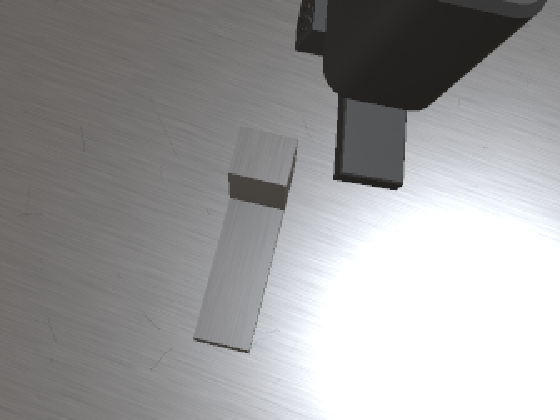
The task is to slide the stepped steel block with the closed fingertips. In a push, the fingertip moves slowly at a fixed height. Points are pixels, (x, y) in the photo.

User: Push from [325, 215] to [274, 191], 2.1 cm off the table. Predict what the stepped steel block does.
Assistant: It slides, and turns counterclockwise by about 15° (seen from above).

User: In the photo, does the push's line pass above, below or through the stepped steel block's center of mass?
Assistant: Above it

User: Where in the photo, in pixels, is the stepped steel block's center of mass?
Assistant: [253, 211]

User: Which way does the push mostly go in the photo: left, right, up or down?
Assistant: left
